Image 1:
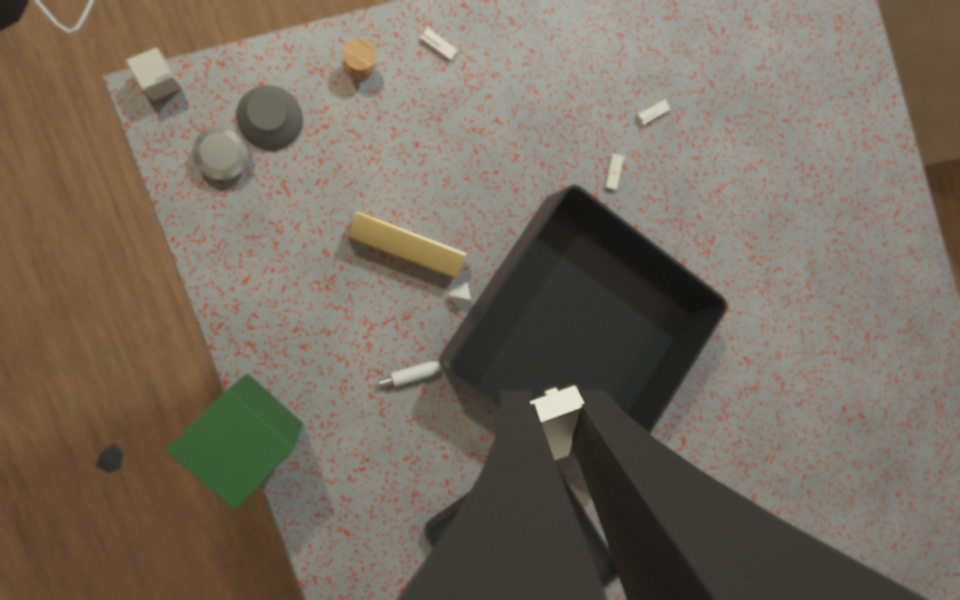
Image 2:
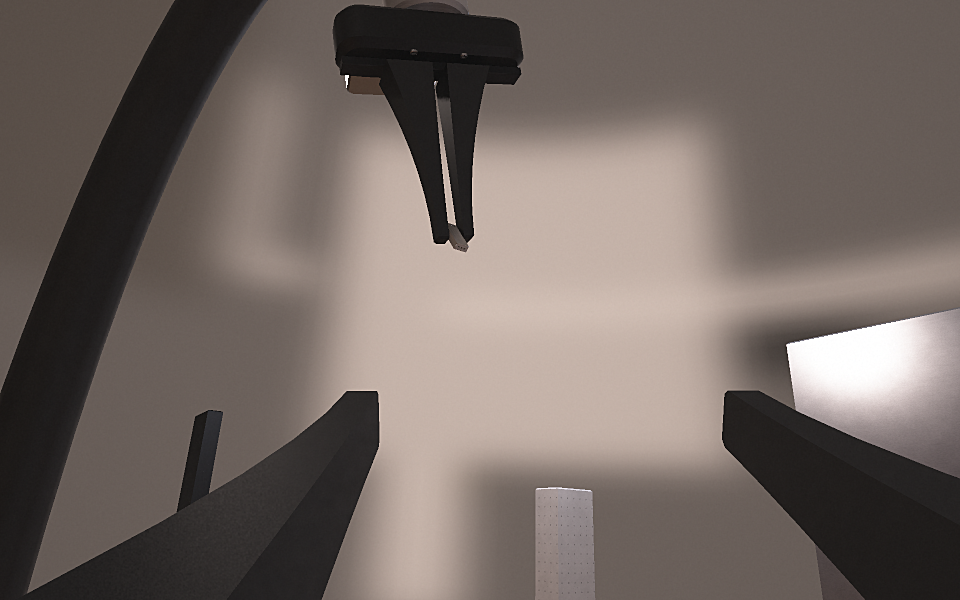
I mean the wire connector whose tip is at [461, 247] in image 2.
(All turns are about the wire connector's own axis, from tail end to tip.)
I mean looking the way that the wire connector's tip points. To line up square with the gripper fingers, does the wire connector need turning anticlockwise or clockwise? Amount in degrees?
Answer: 21° clockwise
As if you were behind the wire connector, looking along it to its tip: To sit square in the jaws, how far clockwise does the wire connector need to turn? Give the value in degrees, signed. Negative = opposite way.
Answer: +21
